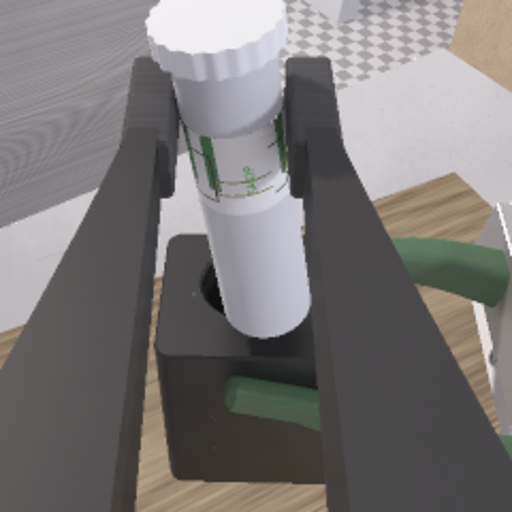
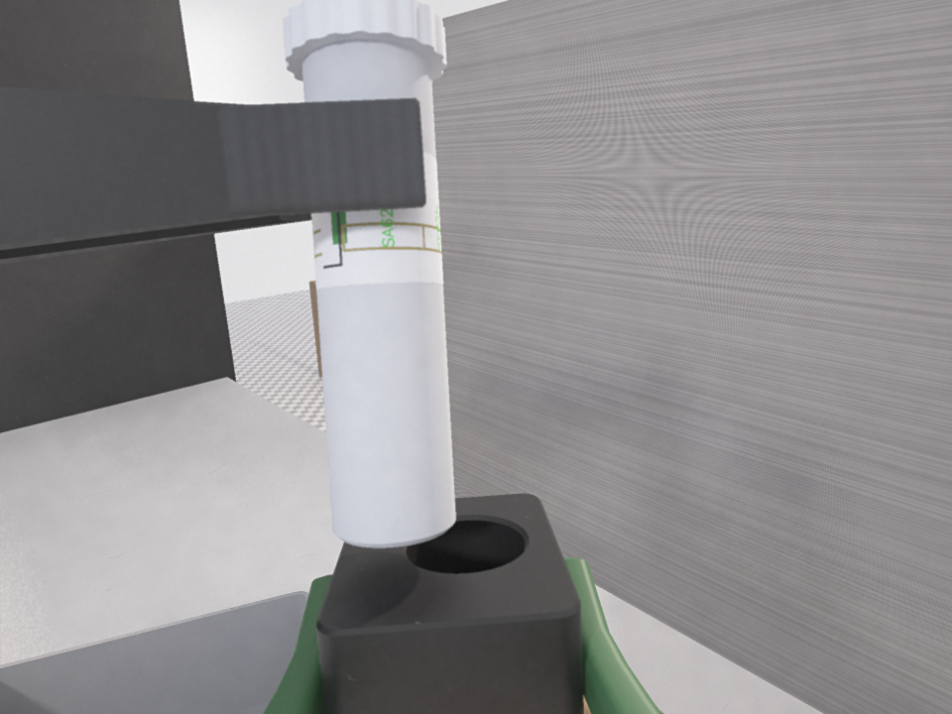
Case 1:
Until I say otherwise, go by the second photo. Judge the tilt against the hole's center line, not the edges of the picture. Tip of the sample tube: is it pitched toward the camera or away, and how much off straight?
Toward, 7°
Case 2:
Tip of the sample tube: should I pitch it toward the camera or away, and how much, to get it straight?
Away, 7°
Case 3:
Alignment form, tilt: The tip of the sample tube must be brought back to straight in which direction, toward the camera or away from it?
The tip must be brought back 7° away from the camera.
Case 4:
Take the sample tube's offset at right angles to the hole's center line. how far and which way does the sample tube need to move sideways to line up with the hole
12 mm right
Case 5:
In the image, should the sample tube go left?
No
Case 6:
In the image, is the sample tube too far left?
Yes
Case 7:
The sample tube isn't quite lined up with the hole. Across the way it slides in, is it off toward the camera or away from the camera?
toward
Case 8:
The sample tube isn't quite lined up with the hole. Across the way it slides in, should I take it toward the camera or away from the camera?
away
